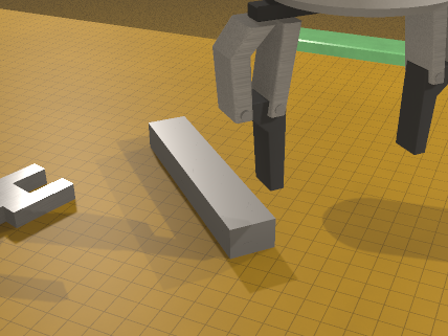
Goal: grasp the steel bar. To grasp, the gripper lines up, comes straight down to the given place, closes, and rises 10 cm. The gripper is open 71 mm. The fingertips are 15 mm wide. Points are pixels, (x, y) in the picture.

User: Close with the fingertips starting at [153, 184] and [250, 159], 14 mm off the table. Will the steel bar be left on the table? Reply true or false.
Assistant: false
